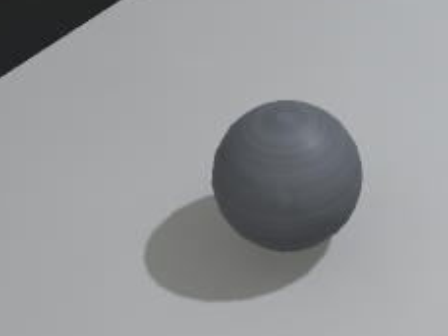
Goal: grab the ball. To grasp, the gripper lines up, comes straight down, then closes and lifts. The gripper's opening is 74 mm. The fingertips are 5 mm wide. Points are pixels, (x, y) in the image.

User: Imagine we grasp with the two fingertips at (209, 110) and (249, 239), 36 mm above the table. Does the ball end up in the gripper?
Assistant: No.
